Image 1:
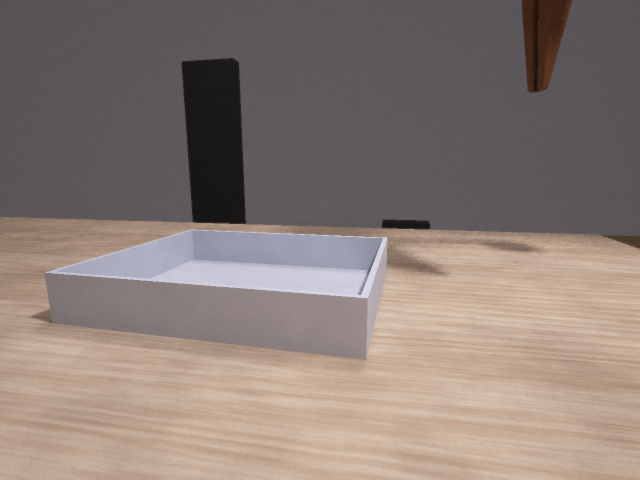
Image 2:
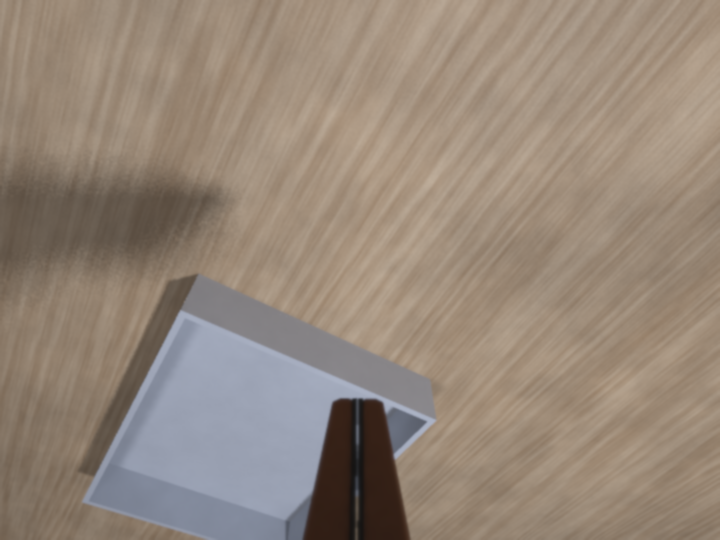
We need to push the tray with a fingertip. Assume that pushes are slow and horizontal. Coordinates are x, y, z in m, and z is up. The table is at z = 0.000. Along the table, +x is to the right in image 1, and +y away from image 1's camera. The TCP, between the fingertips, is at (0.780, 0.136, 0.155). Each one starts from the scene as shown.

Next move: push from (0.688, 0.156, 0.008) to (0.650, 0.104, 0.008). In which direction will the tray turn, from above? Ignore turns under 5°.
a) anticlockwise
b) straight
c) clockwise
c

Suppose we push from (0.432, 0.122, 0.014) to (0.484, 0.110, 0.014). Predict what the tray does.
It slides, and turns counterclockwise by about 10° (seen from above).

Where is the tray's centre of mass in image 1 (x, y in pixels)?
(249, 282)

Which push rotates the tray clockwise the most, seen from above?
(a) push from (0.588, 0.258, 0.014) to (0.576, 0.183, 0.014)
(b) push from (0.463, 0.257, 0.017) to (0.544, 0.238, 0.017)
(b)

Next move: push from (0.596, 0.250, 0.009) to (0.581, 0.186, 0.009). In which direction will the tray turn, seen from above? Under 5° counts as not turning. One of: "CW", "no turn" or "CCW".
no turn

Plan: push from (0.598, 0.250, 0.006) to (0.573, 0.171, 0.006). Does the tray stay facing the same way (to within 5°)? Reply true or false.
true

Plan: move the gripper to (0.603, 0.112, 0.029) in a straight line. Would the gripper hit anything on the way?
No

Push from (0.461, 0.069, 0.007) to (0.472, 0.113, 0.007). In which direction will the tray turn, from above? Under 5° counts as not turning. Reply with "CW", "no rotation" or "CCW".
CW

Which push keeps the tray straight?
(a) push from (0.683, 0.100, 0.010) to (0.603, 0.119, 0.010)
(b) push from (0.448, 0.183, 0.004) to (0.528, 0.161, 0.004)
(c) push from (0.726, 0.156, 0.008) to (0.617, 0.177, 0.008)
(b)

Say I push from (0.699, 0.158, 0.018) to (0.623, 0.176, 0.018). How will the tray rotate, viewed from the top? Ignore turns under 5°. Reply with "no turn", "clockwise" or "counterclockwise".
counterclockwise
